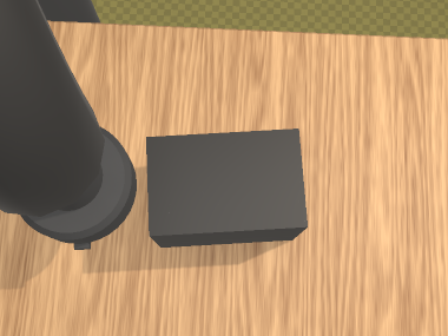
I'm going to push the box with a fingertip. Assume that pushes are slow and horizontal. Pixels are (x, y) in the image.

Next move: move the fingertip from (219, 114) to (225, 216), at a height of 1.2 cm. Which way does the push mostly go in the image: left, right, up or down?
down

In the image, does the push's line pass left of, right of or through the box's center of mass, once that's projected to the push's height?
Through it

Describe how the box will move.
It slides along with almost no turn.
